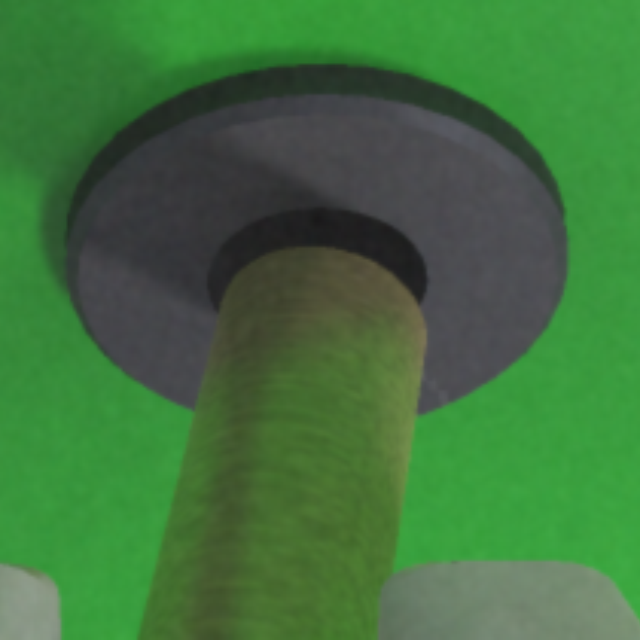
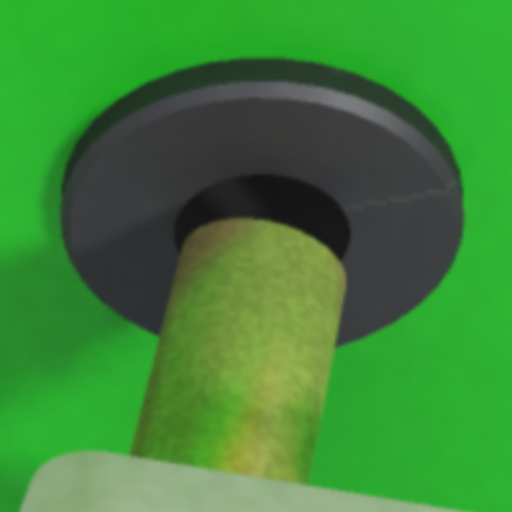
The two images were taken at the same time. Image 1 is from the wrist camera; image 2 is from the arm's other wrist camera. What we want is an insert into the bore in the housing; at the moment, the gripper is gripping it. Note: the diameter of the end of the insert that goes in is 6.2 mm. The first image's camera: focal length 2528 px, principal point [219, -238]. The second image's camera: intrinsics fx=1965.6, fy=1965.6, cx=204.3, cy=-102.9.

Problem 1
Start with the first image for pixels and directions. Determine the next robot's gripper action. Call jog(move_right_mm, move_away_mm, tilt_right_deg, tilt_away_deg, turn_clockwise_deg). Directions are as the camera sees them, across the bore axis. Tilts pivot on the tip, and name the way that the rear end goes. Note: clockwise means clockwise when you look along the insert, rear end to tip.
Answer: jog(-0.1, 0.0, 9, 9, 0)
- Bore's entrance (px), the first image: [317, 282]
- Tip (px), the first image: [322, 328]
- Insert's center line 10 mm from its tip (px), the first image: [272, 585]
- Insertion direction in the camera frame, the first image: [0.00, -0.61, 0.79]
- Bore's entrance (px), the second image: [261, 235]
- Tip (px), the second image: [263, 269]
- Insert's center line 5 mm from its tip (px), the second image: [236, 387]
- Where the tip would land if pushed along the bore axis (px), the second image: [262, 233]
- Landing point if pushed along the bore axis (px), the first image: [320, 282]
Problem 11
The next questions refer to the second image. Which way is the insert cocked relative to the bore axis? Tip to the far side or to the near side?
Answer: Near side
